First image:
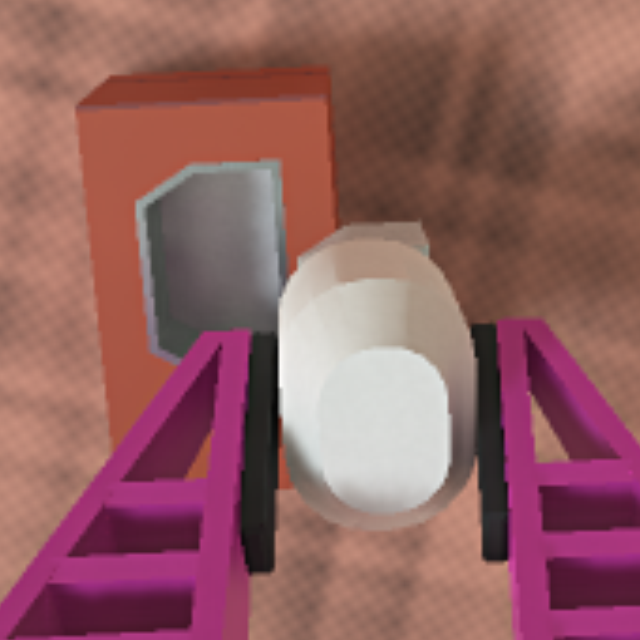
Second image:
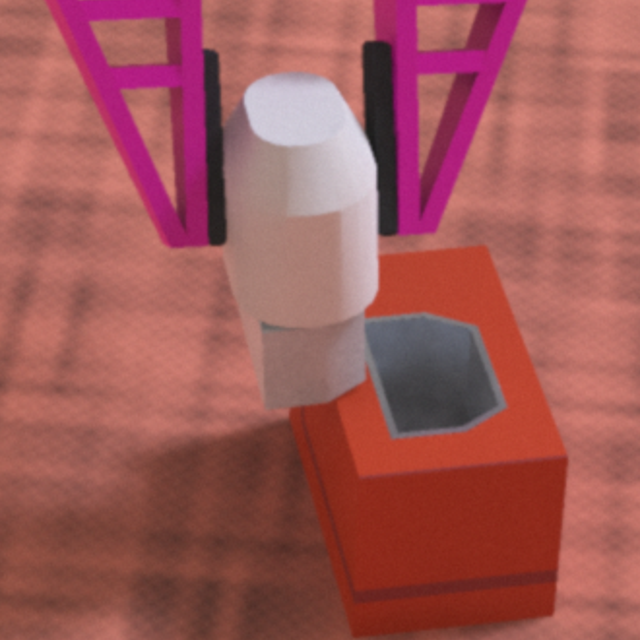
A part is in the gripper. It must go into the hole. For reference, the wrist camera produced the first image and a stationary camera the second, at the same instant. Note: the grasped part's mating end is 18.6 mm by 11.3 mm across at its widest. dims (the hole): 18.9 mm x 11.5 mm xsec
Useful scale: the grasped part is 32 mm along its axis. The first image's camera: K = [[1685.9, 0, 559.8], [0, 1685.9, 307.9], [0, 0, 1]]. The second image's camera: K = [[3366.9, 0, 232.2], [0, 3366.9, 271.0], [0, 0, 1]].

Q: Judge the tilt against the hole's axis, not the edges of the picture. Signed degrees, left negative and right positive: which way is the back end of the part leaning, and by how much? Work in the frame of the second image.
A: -3°
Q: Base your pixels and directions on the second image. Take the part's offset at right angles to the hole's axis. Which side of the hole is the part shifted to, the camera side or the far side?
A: The far side, 2.2 mm.
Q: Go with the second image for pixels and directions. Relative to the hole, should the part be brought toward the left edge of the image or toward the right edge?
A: It should be brought toward the right edge.
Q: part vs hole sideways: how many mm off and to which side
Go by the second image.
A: 14.0 mm, left
